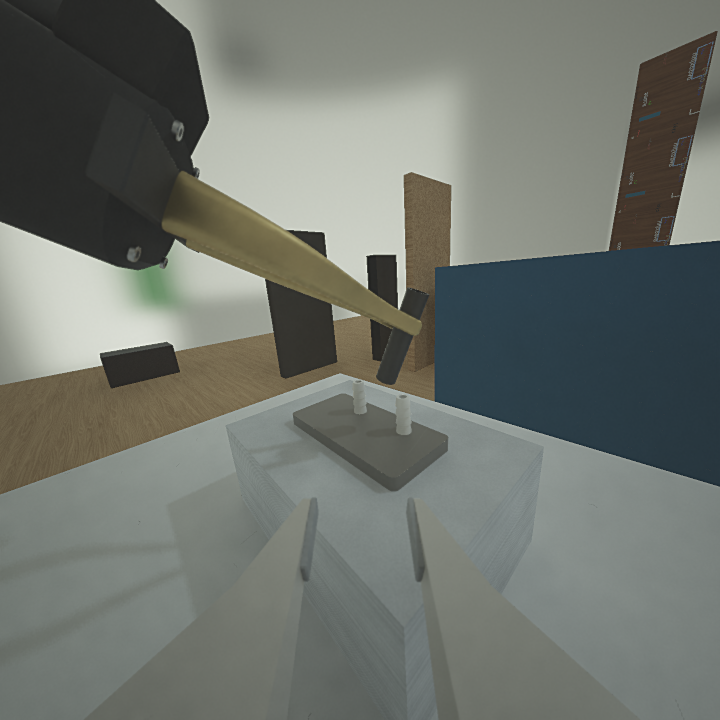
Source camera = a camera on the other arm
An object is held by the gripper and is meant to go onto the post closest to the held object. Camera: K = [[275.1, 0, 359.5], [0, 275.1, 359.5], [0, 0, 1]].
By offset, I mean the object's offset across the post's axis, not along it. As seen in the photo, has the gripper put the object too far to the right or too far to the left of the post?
It has put it too far to the left.
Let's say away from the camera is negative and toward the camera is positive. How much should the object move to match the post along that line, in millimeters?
+5.0 mm
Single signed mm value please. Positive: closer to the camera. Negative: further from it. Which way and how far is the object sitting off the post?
-5.0
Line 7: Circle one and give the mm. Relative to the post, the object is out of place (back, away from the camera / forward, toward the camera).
Back, away from the camera, 5.0 mm
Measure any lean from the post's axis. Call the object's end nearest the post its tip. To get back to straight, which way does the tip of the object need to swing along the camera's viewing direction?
Toward the camera
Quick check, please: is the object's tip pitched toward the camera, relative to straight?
No
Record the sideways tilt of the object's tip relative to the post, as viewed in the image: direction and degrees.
Left, 21°
